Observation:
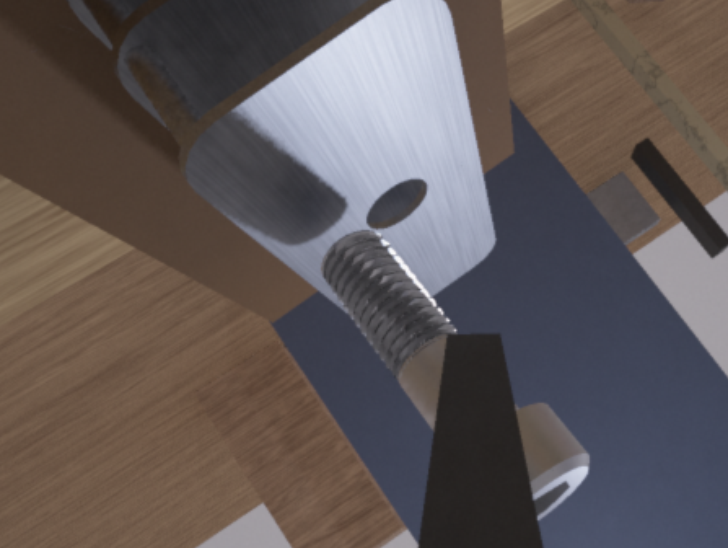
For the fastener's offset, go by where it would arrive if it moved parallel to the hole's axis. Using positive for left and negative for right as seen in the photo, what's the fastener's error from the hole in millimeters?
+15 mm
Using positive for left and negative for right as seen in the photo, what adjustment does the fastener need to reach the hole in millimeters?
-15 mm
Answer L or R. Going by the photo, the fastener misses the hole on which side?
L
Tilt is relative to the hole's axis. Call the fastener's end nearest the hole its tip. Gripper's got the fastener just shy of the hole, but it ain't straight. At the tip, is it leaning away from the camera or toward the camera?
Away
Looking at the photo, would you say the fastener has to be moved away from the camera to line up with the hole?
Yes
